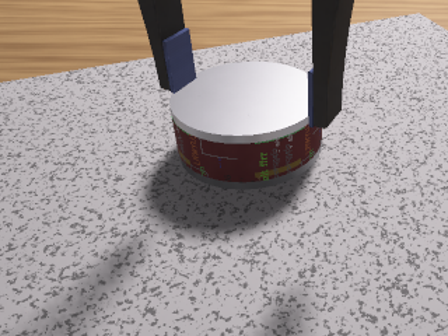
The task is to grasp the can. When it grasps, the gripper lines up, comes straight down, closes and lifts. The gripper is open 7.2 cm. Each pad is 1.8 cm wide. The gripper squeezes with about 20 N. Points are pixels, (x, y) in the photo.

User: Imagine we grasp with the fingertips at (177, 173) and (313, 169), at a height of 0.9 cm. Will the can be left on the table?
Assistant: Yes.
